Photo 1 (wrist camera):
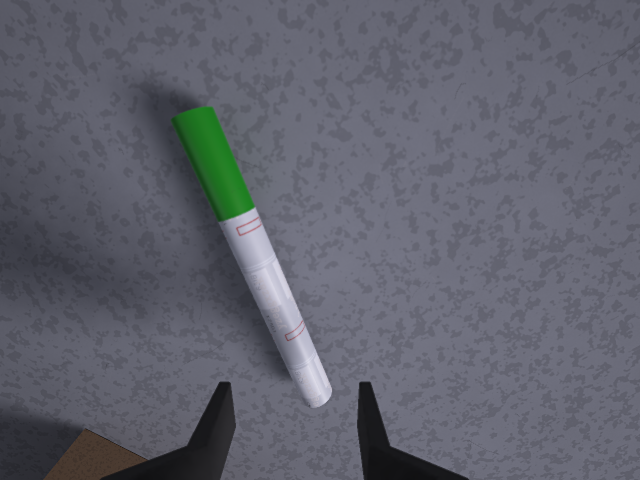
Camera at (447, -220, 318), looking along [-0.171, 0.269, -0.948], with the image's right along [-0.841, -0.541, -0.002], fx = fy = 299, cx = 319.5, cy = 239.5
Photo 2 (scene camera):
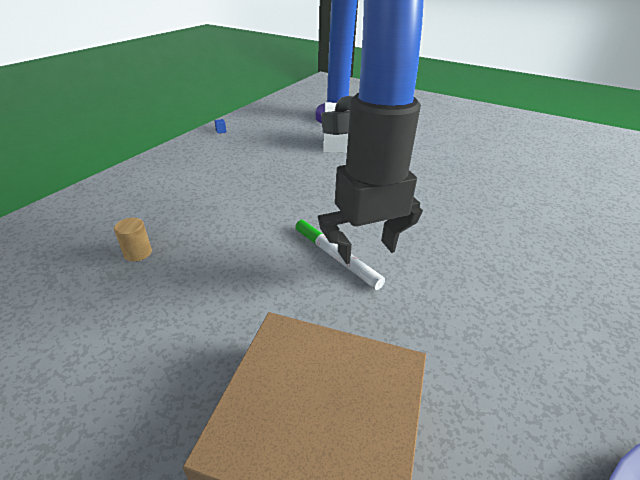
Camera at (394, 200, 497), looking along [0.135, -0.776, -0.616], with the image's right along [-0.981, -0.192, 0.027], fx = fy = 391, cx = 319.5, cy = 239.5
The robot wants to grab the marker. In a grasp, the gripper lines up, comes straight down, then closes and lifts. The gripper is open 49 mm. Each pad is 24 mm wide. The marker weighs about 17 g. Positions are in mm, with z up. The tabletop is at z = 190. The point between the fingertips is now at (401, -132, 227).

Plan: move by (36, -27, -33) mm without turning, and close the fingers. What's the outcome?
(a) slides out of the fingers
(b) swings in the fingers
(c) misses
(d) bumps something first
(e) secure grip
e

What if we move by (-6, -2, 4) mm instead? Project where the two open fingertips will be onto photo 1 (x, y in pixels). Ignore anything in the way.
(246, 419) and (374, 419)

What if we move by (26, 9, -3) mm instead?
(166, 385) and (290, 385)

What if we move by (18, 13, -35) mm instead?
(208, 349) and (305, 349)
